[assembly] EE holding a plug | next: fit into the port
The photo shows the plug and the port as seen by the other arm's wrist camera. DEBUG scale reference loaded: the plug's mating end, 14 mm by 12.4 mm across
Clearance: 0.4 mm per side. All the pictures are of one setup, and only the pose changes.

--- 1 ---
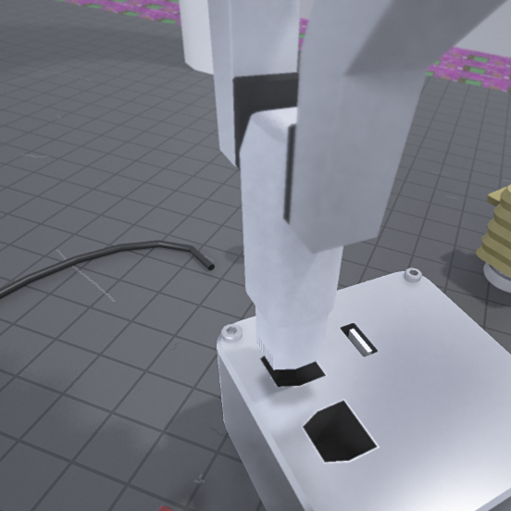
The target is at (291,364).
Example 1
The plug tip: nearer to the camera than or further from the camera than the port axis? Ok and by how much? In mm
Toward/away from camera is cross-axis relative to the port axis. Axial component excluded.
1.1 mm nearer
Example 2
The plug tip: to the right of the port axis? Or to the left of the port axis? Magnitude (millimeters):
1.3 mm left
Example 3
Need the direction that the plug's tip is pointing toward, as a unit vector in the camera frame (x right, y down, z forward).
[-0.07, 0.70, 0.71]

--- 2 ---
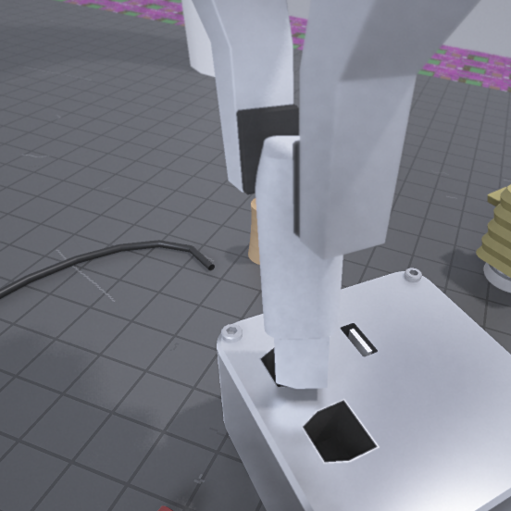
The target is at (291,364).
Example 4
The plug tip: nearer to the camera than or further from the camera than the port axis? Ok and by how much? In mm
3.8 mm nearer
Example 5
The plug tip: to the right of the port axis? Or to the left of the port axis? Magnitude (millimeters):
2.6 mm right
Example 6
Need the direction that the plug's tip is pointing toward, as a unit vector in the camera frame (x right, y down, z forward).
[-0.02, 0.78, 0.63]

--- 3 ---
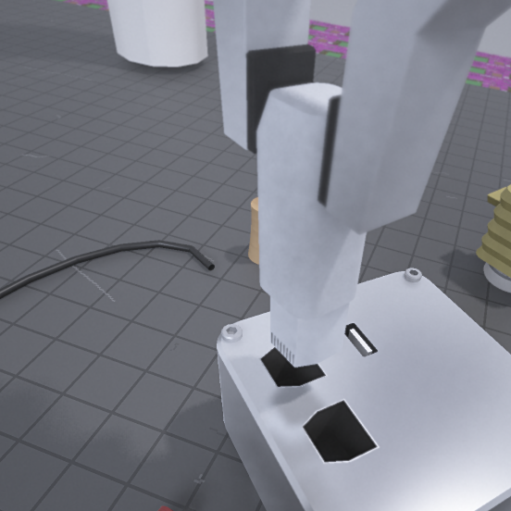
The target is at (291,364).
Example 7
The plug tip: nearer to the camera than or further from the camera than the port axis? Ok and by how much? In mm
3.7 mm nearer
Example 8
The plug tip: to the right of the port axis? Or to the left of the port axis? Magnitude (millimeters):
2.6 mm right
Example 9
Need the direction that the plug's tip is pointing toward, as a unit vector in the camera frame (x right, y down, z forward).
[-0.07, 0.71, 0.70]

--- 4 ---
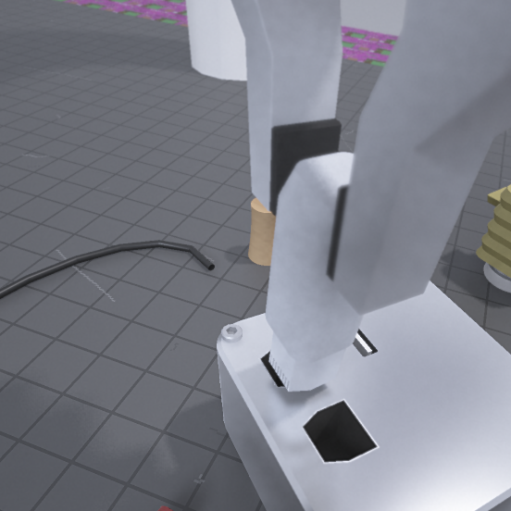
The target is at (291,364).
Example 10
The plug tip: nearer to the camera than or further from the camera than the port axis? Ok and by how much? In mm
3.9 mm nearer
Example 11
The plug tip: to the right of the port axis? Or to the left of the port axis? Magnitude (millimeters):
2.3 mm right
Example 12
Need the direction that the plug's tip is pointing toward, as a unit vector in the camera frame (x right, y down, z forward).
[-0.15, 0.59, 0.79]

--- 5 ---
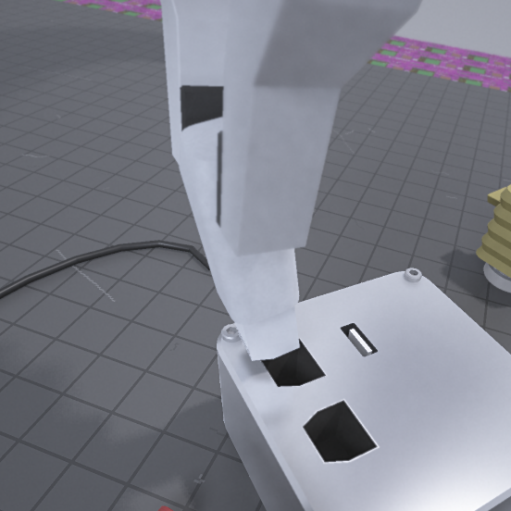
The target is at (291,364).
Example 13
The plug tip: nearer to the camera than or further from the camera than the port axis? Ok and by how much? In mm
4.4 mm further
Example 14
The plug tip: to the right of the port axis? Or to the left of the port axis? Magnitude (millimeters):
6.7 mm left
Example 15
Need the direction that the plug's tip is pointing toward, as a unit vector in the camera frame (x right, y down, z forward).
[0.05, 0.63, 0.77]

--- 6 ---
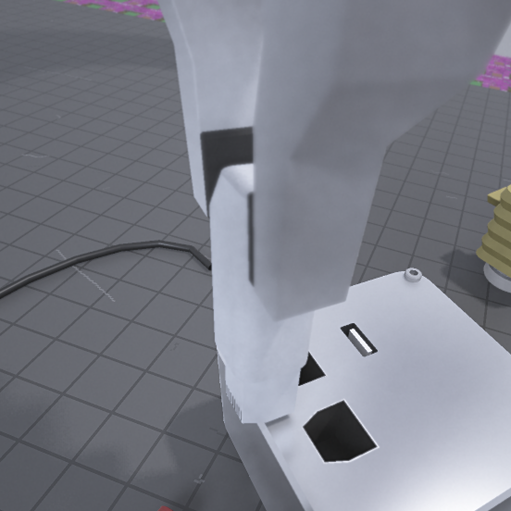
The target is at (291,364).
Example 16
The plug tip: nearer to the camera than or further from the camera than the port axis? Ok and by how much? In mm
13.2 mm nearer
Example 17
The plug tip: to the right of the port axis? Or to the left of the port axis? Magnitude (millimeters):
7.9 mm left
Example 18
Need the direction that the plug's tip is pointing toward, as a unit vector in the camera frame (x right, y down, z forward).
[-0.12, 0.74, 0.67]

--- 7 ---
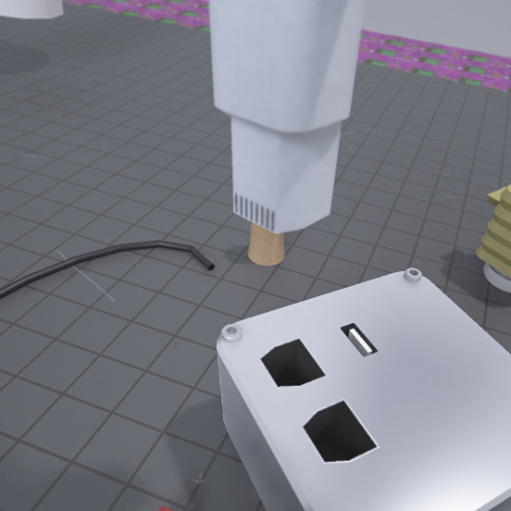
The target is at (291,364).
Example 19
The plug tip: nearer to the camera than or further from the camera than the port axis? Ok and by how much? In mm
4.8 mm nearer
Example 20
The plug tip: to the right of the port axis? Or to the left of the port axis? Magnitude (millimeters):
4.8 mm left
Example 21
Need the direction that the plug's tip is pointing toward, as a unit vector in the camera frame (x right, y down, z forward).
[-0.09, 0.73, 0.68]
